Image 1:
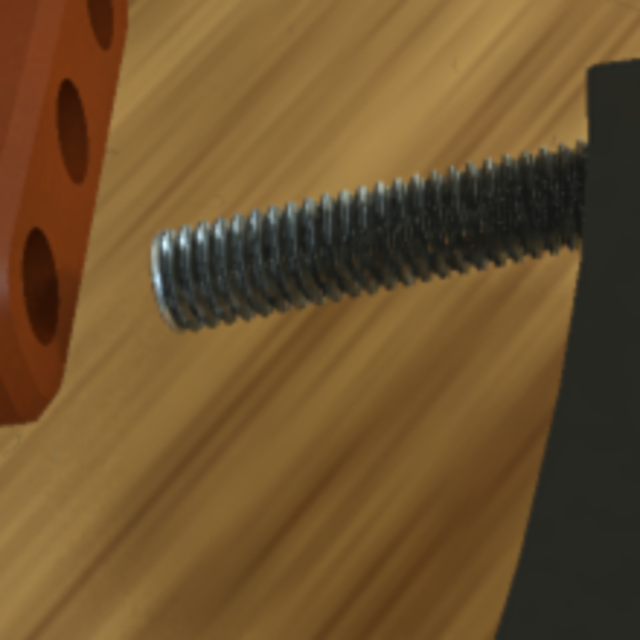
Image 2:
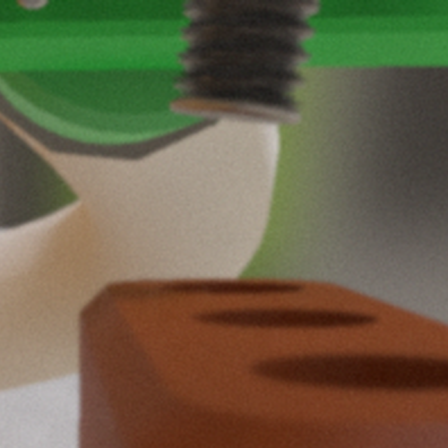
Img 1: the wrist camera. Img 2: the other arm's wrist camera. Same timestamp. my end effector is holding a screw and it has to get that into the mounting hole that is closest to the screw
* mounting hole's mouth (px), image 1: (41, 286)
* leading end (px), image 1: (167, 282)
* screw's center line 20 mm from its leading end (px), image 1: (429, 226)
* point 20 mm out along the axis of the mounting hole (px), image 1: (304, 252)
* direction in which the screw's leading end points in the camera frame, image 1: [-0.96, 0.23, 0.16]
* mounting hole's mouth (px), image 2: (231, 287)
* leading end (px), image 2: (234, 117)
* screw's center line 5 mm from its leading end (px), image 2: (247, 27)
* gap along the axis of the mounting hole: 9.8 mm
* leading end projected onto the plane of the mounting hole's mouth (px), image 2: (227, 285)
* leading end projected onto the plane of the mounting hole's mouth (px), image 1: (38, 299)
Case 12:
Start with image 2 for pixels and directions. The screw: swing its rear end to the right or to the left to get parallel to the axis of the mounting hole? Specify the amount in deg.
6.6° left
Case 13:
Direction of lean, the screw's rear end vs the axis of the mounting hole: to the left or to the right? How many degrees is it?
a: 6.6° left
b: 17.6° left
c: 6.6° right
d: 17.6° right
c
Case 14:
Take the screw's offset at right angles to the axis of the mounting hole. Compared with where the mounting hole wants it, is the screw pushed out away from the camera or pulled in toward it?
Pushed out
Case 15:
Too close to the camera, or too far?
Too far.
